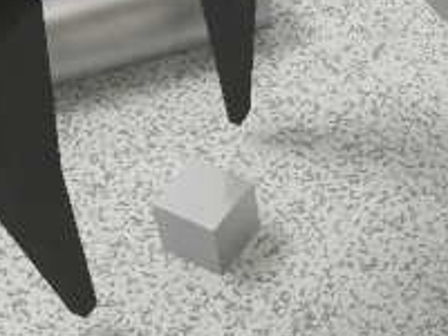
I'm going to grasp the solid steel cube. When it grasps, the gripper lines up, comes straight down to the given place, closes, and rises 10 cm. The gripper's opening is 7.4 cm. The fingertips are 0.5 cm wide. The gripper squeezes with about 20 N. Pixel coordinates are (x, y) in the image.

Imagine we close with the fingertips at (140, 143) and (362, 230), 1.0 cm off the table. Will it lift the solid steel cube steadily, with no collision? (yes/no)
no
